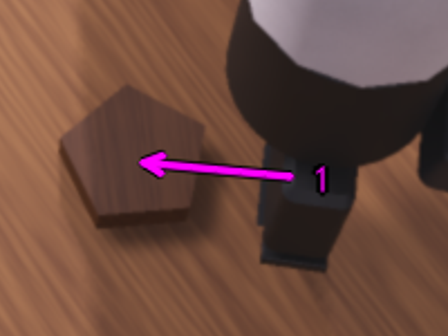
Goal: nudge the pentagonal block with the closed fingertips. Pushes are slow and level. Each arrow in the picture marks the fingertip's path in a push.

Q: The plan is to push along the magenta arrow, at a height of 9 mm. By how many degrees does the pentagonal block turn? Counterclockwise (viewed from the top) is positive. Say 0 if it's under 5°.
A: 0
